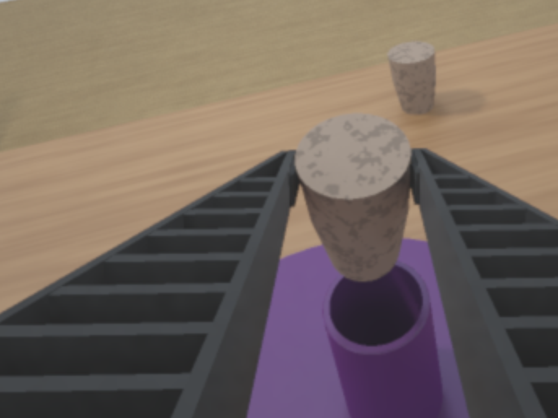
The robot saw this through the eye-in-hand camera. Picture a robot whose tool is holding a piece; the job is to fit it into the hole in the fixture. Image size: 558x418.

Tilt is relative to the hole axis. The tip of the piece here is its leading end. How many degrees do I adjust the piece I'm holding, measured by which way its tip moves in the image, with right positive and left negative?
3°
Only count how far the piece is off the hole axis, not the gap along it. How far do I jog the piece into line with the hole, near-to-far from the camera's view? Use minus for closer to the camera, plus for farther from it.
-5.7 mm
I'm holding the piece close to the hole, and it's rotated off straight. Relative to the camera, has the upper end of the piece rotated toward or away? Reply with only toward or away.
toward
